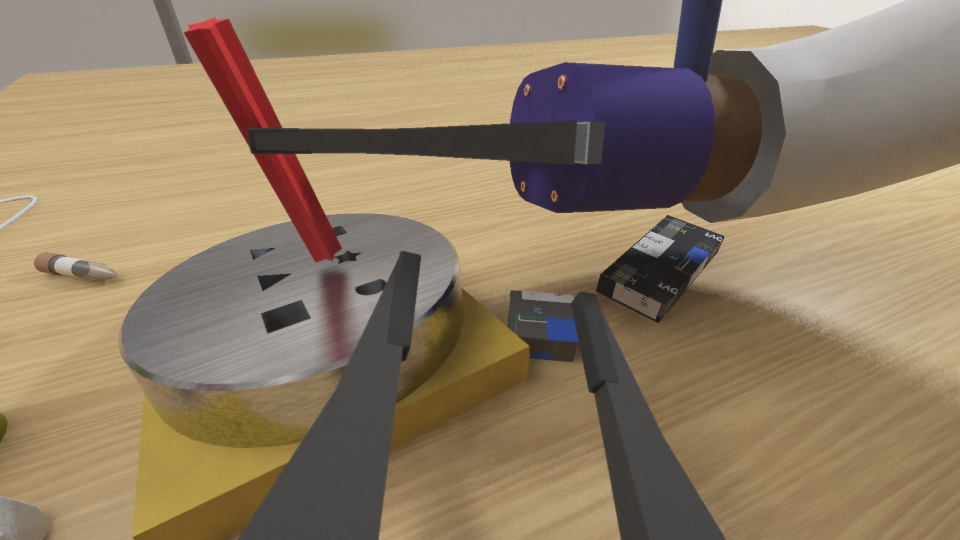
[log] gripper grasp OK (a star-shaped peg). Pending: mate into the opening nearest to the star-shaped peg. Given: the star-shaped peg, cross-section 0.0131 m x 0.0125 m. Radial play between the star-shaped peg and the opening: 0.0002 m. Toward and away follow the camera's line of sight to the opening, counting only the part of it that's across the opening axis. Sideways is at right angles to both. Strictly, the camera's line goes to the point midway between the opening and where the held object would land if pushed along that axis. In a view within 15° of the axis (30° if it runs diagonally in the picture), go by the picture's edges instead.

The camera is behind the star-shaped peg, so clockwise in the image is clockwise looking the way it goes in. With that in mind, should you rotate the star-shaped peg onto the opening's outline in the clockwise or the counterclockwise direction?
Rotate it in the counterclockwise direction.
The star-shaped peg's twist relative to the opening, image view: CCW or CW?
CW
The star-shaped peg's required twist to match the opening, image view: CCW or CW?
CCW
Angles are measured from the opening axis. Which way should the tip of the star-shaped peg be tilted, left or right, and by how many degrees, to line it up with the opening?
Left, 10 degrees
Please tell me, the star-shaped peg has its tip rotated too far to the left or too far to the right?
Too far to the right.
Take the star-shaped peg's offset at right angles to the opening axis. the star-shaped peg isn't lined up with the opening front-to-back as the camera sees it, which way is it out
forward, toward the camera
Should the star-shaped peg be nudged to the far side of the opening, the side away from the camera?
Yes
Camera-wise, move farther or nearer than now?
Farther
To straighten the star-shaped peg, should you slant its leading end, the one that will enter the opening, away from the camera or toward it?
toward
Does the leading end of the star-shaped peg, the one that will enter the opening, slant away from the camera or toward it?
away
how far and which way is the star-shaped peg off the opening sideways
8.2 mm left
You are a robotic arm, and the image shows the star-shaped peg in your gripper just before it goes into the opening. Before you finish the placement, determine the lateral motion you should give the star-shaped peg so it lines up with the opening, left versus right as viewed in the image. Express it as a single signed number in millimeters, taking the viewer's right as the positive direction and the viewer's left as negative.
+8.2 mm
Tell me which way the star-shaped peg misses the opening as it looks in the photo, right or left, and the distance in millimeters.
Left, 8.2 millimeters
